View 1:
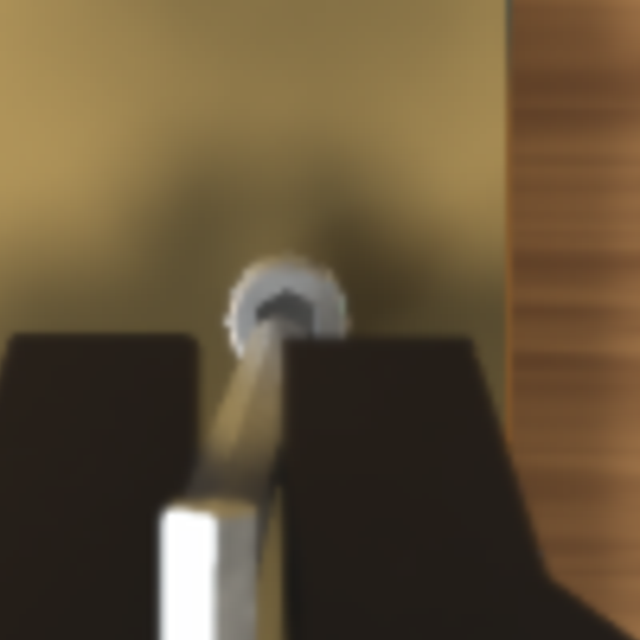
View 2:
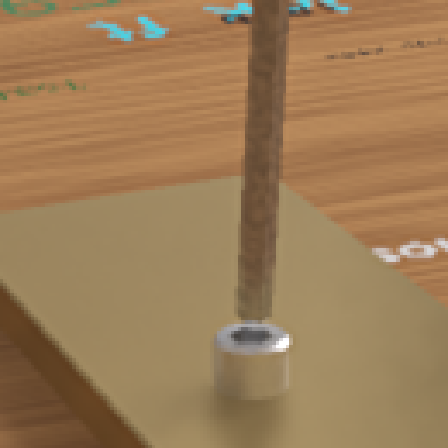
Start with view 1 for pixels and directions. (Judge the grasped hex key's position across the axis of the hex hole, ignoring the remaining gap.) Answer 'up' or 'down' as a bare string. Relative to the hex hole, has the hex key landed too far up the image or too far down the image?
down
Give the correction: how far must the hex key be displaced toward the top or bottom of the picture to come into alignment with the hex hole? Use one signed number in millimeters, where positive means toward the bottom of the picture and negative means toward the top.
-1 mm
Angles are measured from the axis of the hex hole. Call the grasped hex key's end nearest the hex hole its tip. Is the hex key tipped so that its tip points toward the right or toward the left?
Its tip points toward the right.
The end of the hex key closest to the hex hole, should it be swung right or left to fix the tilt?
It should be swung left.
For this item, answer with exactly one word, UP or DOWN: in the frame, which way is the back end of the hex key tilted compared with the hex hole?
UP
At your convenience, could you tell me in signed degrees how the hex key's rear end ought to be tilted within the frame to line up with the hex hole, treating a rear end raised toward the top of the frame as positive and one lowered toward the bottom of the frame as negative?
-2°
